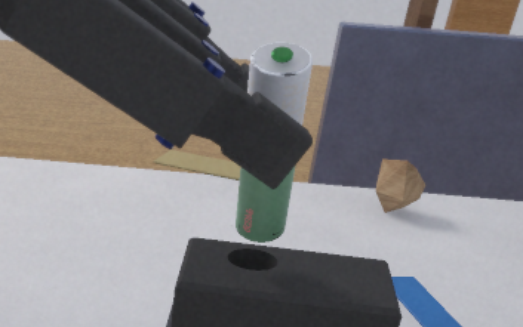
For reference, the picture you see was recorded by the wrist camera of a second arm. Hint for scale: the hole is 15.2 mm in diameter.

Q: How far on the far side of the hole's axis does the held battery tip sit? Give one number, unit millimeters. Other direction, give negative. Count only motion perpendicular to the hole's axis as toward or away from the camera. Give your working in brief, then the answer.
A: Tip at (260,226), hole at (252,259)
Gap along the axis ≈ 11.1 mm
Pushed straight in, it lands at (254,262)
Its miss has a component of 2.6 px closer to the camera
Scale that way ≈ 1.39 px/mm
Offset = 2.6 / 1.39 = 1.9 mm
=> -1.9
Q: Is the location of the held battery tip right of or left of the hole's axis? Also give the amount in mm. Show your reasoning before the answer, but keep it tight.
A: Tip at (260,226), hole at (252,259)
Gap along the axis ≈ 11.1 mm
Pushed straight in, it lands at (254,262)
Its miss has a component of 2.0 px right
Scale that way ≈ 3.36 px/mm
Offset = 2.0 / 3.36 = 0.6 mm
=> 0.6 mm right
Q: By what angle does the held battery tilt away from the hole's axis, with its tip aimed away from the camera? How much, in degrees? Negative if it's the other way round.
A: 19
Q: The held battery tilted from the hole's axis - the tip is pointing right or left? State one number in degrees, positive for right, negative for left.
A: 2
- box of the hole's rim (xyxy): [227, 248, 277, 270]
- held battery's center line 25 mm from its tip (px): (269,151)
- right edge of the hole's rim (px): (278,262)
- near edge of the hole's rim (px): (250,269)
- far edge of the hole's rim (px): (254,249)
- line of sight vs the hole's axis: 66 degrees
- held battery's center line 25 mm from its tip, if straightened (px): (274,137)
